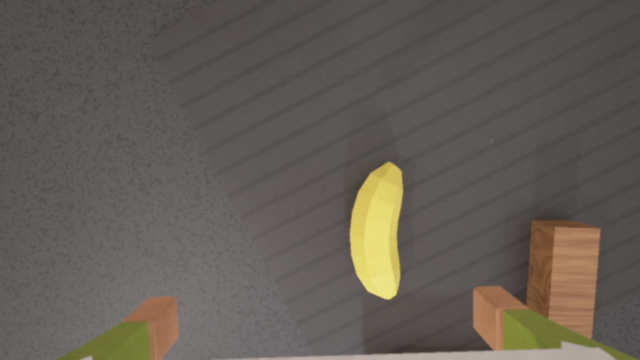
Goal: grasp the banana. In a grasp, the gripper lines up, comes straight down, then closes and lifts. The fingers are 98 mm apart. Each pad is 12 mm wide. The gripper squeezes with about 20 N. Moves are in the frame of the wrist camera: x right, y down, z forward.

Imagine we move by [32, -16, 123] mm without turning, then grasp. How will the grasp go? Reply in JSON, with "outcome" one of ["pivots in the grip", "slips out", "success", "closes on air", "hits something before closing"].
{"outcome": "success"}

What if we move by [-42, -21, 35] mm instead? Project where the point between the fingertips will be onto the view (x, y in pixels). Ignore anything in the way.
[225, 233]

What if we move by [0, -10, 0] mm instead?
[325, 283]
